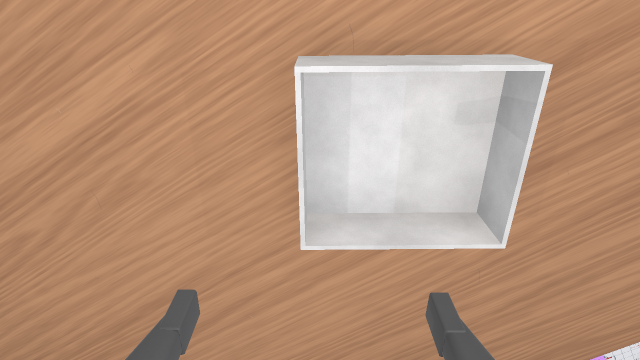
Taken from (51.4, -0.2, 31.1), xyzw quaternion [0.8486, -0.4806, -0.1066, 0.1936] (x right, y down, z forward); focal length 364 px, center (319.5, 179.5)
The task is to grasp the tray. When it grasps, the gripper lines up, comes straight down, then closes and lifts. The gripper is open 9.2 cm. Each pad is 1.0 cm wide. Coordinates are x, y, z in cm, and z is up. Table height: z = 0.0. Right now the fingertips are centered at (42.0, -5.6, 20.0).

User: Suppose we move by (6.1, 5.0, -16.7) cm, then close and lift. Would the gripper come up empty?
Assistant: Yes

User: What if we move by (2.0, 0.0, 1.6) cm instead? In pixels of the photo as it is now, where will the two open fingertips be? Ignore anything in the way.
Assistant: (208, 296) and (475, 299)

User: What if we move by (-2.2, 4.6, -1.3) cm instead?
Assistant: (87, 270) and (302, 272)

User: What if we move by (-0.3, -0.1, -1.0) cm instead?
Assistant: (205, 289) and (419, 292)

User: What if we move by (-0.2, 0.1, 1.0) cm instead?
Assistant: (187, 324) and (429, 326)

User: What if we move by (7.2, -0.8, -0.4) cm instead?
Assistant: (306, 166) and (571, 171)

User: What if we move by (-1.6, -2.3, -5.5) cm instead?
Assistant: (254, 265) and (415, 267)
